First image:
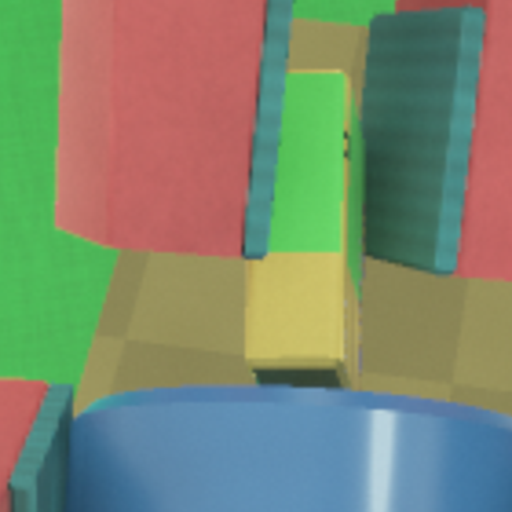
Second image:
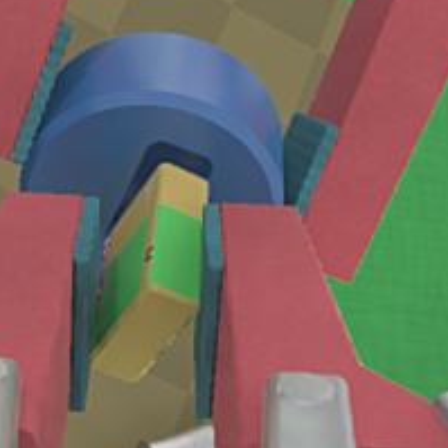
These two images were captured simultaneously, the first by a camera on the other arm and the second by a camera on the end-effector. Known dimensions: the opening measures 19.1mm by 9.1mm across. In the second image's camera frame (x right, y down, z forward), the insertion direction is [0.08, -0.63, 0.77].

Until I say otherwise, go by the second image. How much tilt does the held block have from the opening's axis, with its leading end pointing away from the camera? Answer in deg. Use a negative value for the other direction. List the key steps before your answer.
Leading end at (155, 211)
20 mm back along its center line: (142, 324)
If it were straight, that would be at (143, 314)
The difference has a component of 10.1 px away from the camera
At about 6.15 px/mm, that's 10.1 / 6.15 = 1.6 mm
Its rear end leans asin(1.6 / 20) = 5° that way, so its leading end points towards the camera
=> -5

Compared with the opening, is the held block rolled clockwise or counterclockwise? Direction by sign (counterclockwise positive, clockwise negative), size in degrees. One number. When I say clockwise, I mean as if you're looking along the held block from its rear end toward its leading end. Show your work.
Across its leading end, its midline runs from (135, 202) to (175, 220)
Matched to the opening, that would run from (134, 204) to (176, 218)
So it's rolled about 7° clockwise
=> -7

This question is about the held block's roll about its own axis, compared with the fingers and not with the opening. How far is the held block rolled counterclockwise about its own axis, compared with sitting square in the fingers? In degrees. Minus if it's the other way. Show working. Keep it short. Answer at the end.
Across its leading end, its midline runs from (135, 202) to (175, 220)
Square in the fingers, that would run from (133, 209) to (178, 213)
So it's rolled about 26° clockwise
=> -26
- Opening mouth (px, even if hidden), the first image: (301, 418)
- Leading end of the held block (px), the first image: (304, 393)
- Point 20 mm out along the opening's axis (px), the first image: (316, 157)
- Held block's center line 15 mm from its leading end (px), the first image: (309, 201)
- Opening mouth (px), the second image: (157, 203)
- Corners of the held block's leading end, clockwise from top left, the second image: (164, 162), (206, 181), (147, 256), (108, 240)
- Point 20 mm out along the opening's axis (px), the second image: (145, 304)
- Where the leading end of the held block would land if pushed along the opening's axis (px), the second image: (156, 202)
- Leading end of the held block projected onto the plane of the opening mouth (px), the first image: (303, 418)
